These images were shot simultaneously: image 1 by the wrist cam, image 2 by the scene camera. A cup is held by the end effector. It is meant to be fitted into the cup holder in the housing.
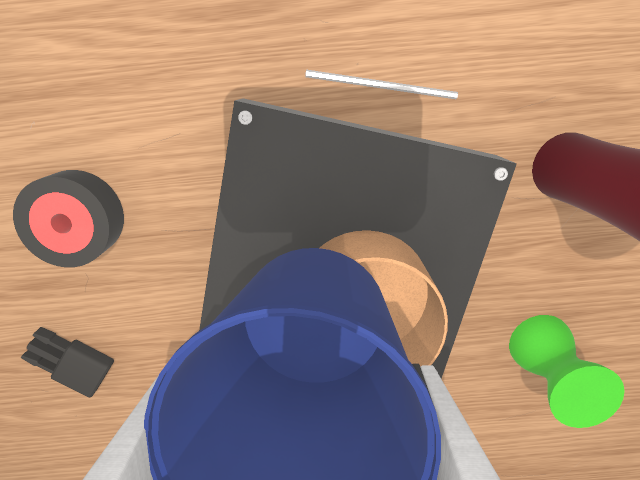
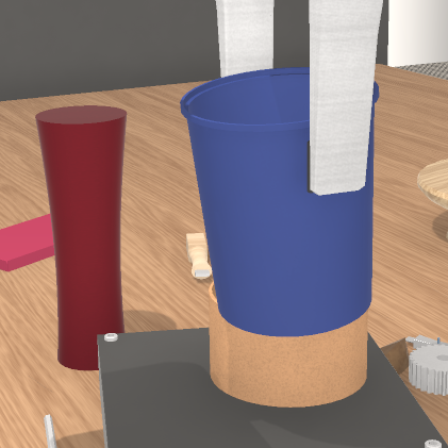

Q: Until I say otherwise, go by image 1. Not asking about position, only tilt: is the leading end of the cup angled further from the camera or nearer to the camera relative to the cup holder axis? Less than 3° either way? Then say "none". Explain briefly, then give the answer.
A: If it were straight, the cup would be seen about 28° from end-on
It's seen about 22° from end-on
Its back end leans 28 - 22 = 6° nearer to the camera, so its leading end points further from the camera
Final answer: Further
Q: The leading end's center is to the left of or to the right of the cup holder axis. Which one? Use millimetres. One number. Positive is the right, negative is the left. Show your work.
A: Leading end at (314, 318), cup holder at (371, 329)
Gap along the axis ≈ 4.8 mm
Pushed straight in, it lands at (314, 312)
Its miss has a component of 55.4 px to the left
Scale that way ≈ 2.6 px/mm
Offset = 55.4 / 2.6 = 21.3 mm
Final answer: -21.3
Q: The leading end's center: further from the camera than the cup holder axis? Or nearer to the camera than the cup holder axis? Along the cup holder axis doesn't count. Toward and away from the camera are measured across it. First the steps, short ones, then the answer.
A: Image 1: leading end at (314, 318), cup holder at (371, 329)
Image 2: leading end at (294, 299), cup holder at (288, 288)
Let g be the gap along the axis, d the offset away from image 1's camera, and s the offset to the right in image 1
s ≈ -21.3 mm
In image 1 it looks -8.2 mm out along the axis: 0.5 g + 0.86 d + 0.1 s = -8.2
In image 2 it looks -3.7 mm out along the axis: 0.94 g + 0.18 d + 0.3 s = -3.7
Solving: g = 4.7 mm, d = -9.8 mm
Final answer: Nearer
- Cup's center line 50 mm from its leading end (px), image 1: (301, 388)
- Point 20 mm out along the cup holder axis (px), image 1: (378, 357)
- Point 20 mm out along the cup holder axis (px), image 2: (288, 237)
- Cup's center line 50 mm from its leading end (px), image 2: (284, 165)
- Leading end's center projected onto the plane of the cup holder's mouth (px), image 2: (294, 312)
